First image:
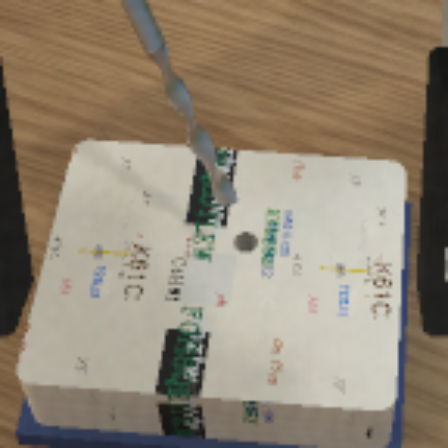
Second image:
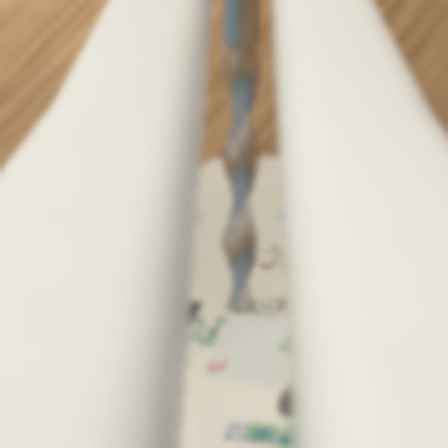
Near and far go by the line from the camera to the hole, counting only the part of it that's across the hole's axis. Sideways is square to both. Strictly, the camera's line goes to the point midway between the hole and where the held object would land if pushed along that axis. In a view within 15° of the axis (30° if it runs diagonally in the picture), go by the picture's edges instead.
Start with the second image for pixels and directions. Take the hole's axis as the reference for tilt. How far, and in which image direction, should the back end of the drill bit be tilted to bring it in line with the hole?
31° to the left

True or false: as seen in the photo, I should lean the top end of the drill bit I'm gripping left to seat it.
True

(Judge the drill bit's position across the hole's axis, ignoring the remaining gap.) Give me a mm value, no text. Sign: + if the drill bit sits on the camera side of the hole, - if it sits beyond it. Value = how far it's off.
-2.7
